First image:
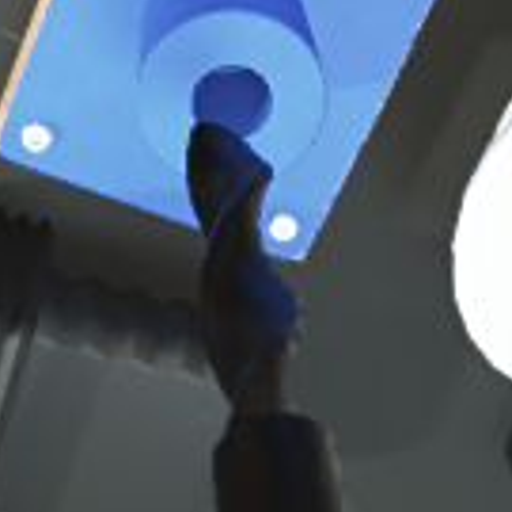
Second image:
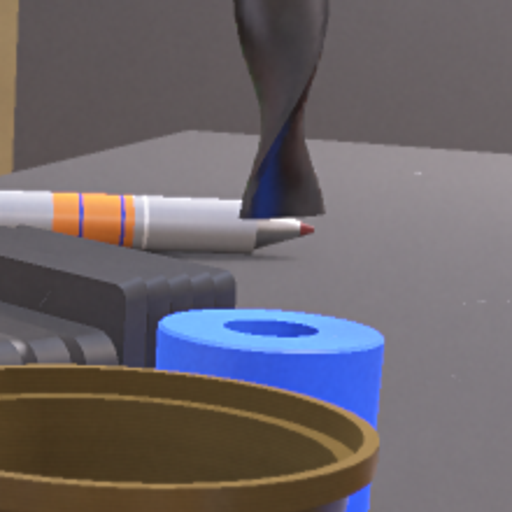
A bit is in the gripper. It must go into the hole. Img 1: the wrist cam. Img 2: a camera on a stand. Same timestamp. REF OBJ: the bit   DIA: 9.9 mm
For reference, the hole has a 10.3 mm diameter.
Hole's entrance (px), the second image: [270, 328]
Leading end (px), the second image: [282, 216]
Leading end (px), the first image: [225, 147]
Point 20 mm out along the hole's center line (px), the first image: [239, 177]
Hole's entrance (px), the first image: [231, 103]

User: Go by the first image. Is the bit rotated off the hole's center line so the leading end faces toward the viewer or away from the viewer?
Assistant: Toward

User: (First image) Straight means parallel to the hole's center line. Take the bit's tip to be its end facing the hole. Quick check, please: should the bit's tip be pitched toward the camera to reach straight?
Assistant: No
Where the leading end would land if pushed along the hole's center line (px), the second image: [273, 326]
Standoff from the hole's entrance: 12 mm
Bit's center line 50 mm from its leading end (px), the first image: [273, 459]
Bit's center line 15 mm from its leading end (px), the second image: [281, 69]

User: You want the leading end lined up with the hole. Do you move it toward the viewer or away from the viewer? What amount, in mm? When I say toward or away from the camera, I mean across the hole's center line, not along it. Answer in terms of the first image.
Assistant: 0 mm

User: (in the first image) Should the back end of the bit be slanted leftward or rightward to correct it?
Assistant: It should be slanted leftward.

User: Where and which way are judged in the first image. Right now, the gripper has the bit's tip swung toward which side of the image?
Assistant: Left
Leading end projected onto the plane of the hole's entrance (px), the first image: [221, 106]

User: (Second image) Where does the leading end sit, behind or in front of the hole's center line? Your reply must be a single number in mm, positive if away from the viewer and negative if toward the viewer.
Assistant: 1

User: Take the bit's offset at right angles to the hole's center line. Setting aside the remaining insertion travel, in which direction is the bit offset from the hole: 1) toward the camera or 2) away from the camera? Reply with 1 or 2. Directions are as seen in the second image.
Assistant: 2

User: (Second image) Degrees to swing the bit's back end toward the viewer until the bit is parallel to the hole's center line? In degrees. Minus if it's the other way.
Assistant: -1

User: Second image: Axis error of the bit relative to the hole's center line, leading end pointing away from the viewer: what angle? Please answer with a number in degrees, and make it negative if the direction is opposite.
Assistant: 1
